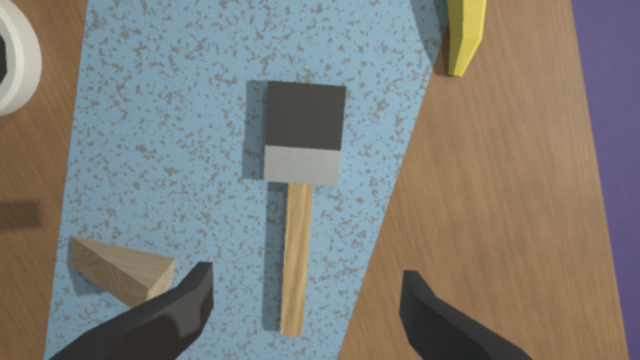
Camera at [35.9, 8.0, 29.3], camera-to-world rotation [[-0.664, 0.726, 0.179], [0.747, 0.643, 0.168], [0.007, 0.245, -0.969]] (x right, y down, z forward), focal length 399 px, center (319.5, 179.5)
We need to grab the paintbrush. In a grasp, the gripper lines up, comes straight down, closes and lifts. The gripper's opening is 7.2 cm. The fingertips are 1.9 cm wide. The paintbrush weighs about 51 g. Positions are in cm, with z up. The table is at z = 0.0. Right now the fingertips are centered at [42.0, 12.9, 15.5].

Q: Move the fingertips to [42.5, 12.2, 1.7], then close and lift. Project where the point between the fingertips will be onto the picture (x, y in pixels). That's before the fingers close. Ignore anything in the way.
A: [300, 190]

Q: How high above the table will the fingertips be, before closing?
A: 1.7 cm

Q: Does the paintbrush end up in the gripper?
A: No

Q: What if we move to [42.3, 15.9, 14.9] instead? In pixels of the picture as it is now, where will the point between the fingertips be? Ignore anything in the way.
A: [359, 329]

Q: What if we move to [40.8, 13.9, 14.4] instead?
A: [346, 268]
